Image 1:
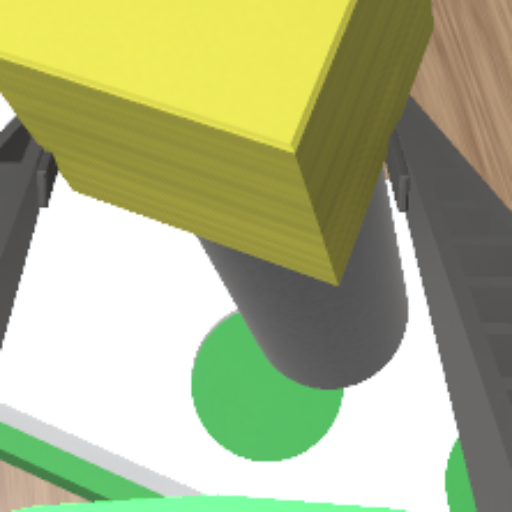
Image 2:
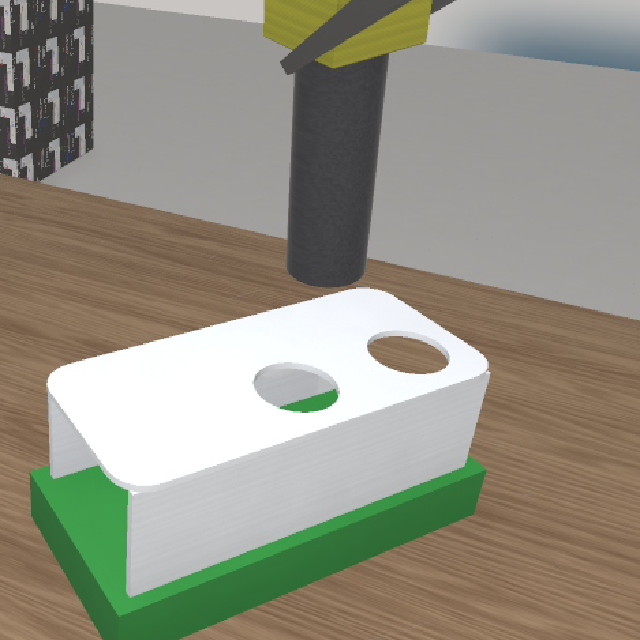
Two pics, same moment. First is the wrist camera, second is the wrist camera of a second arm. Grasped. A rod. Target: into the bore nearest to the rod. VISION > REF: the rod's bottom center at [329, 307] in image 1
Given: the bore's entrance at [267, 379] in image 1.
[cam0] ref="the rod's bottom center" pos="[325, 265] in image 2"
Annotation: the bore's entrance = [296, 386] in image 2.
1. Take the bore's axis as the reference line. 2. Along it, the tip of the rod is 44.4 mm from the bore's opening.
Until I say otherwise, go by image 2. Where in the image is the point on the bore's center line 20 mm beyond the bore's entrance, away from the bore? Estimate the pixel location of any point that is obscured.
[302, 339]

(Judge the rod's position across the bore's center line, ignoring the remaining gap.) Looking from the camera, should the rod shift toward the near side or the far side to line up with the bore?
Near side

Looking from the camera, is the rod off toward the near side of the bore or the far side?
Far side

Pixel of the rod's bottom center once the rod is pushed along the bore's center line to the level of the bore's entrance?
[309, 372]

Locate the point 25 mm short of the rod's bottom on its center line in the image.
[330, 201]

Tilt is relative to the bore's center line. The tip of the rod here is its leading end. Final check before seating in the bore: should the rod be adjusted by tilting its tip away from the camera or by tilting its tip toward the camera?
It should be adjusted by tilting its tip 6.9° toward the camera.

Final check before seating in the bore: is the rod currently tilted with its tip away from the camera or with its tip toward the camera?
It is tilted with its tip 6.9° away from the camera.

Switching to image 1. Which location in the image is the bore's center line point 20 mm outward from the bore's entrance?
[265, 352]

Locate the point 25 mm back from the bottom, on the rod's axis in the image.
[311, 259]

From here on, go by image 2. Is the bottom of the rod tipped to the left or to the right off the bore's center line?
Right

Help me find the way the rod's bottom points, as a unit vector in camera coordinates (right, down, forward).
[0.07, 0.81, 0.59]

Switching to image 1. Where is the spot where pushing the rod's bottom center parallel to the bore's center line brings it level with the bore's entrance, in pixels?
[323, 373]
